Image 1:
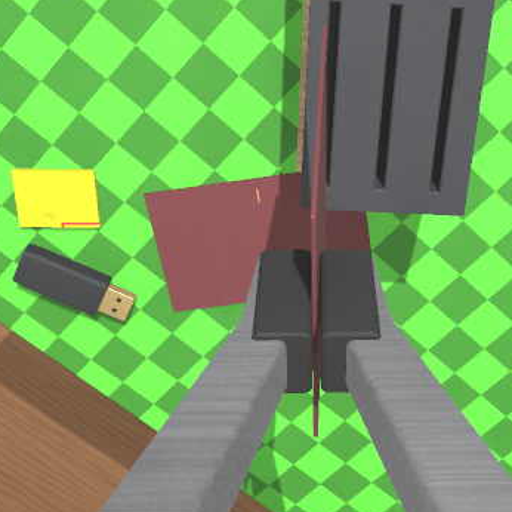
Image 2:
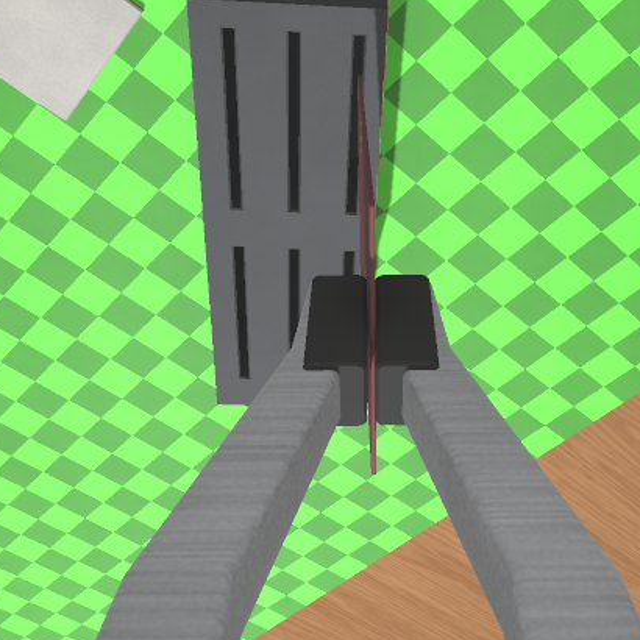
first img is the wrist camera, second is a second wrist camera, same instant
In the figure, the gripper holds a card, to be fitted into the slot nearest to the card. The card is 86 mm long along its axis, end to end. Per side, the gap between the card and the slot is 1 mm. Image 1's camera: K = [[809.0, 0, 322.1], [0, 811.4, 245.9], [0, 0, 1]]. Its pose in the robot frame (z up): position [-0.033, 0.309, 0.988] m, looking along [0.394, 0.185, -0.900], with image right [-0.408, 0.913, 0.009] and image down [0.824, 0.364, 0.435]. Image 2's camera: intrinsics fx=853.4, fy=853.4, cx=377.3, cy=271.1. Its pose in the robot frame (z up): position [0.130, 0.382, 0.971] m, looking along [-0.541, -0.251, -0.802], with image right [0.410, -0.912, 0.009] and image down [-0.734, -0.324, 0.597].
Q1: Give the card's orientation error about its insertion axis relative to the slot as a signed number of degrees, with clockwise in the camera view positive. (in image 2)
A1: -3°
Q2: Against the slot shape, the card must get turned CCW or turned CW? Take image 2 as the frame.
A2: CW
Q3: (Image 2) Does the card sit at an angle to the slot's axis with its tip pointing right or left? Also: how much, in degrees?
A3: left, 2°
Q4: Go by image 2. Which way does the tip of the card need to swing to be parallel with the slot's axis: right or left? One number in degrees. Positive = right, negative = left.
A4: 2
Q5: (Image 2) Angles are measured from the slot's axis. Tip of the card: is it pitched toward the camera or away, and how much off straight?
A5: Away, 10°
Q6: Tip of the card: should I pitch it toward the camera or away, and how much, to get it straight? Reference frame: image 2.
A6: Toward, 10°
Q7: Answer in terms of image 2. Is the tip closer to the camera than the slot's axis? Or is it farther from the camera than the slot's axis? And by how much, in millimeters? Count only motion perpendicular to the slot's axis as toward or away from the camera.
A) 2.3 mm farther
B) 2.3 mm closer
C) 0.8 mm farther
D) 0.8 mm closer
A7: C
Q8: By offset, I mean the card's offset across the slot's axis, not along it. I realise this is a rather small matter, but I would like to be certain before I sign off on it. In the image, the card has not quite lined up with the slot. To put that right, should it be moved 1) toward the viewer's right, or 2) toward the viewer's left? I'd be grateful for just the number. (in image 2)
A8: 2
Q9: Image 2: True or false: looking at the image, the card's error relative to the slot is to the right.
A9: True
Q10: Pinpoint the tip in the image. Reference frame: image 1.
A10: [324, 121]
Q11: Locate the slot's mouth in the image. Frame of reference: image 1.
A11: [329, 99]
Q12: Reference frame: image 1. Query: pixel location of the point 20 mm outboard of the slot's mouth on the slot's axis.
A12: [330, 119]
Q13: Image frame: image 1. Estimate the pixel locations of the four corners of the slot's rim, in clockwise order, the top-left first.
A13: [330, 2], [340, 2], [328, 187], [319, 186]
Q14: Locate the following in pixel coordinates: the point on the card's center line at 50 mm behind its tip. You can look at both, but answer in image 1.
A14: [319, 227]
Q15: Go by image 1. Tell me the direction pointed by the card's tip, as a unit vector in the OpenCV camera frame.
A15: [0.02, -0.59, 0.81]
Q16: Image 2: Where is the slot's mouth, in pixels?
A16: [355, 130]
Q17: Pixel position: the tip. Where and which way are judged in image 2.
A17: [360, 178]
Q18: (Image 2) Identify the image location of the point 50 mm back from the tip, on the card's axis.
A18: [366, 260]
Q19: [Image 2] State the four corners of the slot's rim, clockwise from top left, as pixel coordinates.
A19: [354, 35], [365, 36], [356, 213], [346, 213]
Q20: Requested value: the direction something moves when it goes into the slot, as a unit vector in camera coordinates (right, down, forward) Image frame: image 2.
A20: [-0.01, -0.60, 0.80]
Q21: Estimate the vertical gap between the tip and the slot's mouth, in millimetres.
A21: 25.1 mm
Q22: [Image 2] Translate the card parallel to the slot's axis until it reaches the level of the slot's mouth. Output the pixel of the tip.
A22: [361, 133]
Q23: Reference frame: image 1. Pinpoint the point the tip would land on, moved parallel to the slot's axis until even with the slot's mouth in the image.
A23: [323, 96]
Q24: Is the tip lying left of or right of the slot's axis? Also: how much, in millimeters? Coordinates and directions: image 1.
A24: left, 1.7 mm
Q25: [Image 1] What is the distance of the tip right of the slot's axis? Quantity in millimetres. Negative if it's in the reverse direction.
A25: -1.7
